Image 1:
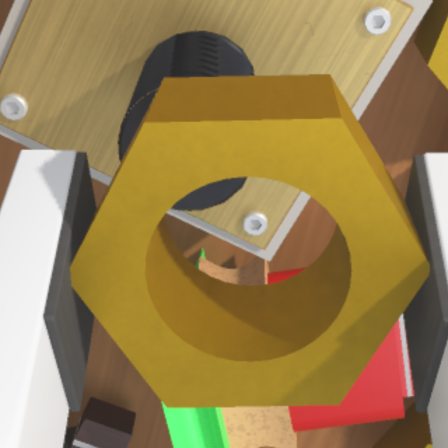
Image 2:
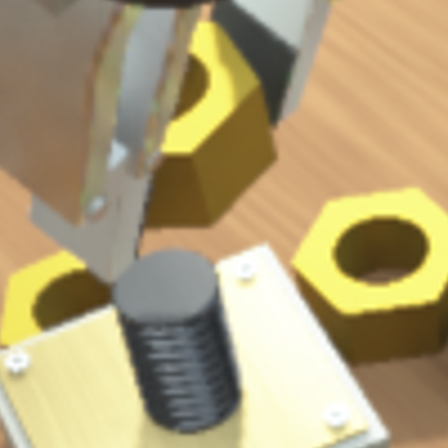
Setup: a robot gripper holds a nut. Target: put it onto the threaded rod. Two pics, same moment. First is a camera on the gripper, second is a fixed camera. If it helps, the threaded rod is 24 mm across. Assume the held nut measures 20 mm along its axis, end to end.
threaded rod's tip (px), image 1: (185, 151)
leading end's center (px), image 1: (251, 207)
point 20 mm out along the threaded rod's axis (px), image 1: (175, 203)
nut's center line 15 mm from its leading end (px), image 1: (249, 253)
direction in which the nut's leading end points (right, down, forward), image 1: [0.00, -0.38, 0.93]
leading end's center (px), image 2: (172, 164)
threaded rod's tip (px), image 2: (165, 285)
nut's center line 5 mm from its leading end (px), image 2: (167, 146)
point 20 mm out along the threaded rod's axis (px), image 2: (147, 218)
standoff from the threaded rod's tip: 24.9 mm
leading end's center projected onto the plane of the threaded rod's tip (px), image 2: (193, 249)
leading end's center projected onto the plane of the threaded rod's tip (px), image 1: (252, 142)

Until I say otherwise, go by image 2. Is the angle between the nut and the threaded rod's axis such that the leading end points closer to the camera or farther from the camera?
closer

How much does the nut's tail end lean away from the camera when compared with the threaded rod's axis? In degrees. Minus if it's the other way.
+2

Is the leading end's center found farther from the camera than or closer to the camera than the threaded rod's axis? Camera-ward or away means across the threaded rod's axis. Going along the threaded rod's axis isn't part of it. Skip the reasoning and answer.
farther

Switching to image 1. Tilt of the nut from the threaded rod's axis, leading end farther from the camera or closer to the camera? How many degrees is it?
3° farther

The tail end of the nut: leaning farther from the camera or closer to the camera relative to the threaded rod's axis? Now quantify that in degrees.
3° closer
